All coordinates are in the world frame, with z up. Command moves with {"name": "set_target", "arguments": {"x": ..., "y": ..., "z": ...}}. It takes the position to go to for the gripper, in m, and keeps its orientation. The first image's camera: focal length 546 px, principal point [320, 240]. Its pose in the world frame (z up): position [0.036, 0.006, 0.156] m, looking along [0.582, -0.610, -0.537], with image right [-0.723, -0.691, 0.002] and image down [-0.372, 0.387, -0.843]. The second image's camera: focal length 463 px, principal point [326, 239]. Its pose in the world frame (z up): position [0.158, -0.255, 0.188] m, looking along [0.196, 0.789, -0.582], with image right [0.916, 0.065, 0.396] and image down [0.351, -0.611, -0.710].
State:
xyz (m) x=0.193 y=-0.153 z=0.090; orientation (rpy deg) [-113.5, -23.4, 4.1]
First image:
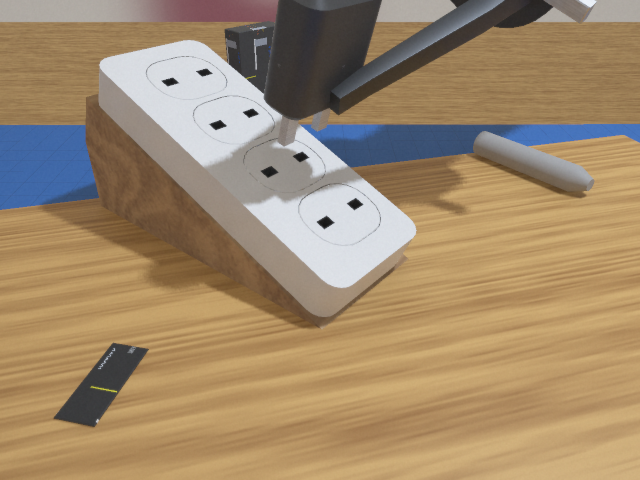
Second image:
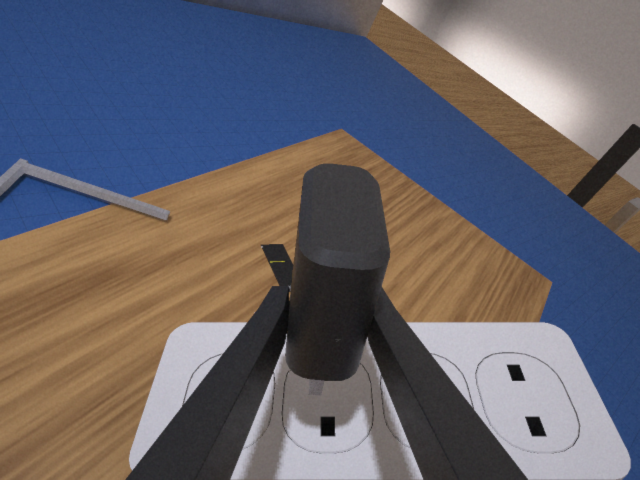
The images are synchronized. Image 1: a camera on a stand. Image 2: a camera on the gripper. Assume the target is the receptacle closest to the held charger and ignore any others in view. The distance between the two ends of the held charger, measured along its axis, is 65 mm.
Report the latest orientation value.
[-113.5, -23.4, 4.1]
